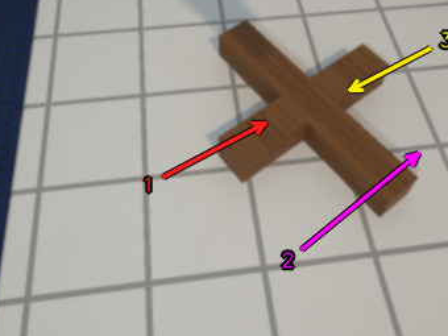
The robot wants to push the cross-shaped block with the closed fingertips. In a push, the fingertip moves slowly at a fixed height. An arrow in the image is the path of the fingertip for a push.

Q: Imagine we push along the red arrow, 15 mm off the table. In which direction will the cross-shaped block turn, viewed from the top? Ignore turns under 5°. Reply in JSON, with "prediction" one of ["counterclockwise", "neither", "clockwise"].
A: {"prediction": "neither"}
